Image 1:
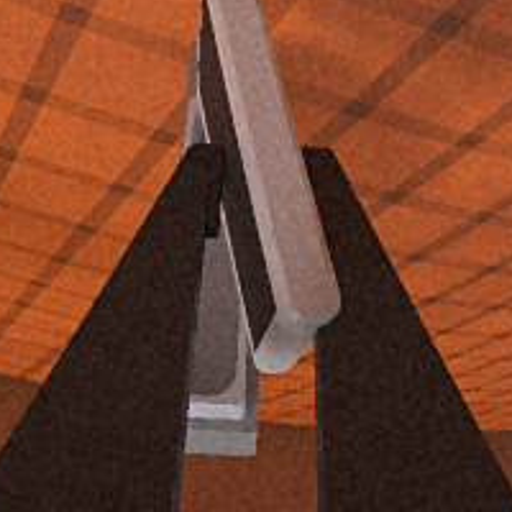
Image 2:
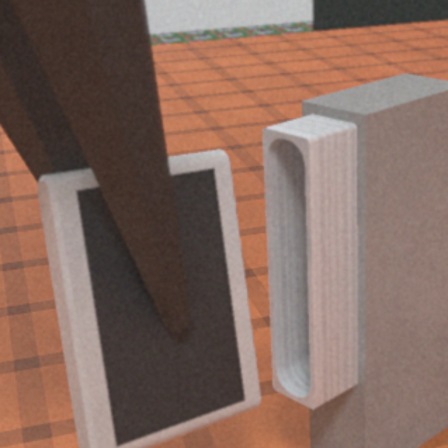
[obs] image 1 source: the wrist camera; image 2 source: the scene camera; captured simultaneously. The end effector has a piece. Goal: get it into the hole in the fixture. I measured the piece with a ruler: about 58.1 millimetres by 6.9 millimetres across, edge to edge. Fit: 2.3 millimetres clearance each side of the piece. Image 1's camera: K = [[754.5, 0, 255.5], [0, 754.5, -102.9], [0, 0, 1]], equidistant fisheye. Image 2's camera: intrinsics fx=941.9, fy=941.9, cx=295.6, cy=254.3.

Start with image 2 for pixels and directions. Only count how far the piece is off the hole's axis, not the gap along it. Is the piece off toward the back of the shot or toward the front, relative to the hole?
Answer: Toward the back
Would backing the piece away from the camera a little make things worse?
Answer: Yes
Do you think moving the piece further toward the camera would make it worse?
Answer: No
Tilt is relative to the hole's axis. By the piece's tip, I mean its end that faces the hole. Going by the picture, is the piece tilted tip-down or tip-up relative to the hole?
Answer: tip-down
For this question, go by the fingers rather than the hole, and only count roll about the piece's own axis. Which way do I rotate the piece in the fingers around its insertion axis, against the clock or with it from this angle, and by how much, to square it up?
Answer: With the clock, 14°
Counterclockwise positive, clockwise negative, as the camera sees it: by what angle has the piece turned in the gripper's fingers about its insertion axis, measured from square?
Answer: 14°
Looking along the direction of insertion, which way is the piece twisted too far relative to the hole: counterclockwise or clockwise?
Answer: counterclockwise
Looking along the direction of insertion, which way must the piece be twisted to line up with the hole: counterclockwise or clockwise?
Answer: clockwise
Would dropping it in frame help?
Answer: Yes
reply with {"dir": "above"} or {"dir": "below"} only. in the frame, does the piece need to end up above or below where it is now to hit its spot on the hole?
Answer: {"dir": "below"}
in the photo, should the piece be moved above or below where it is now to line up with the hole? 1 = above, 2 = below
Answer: 2
